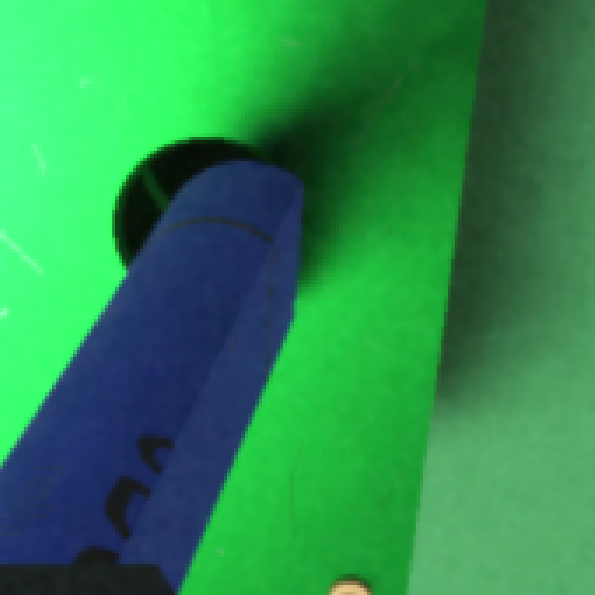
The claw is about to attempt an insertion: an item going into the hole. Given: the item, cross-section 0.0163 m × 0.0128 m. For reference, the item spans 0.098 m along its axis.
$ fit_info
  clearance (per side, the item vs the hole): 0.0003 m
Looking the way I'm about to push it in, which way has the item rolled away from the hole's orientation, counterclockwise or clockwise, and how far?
Counterclockwise, 3°.
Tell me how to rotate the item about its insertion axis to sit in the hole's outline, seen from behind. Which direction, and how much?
Clockwise, 3 degrees
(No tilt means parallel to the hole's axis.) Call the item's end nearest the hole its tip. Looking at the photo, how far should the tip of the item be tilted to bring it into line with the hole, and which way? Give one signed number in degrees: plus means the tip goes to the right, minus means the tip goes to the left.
-6°
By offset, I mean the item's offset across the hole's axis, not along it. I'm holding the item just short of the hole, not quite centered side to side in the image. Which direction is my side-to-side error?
Rightward.
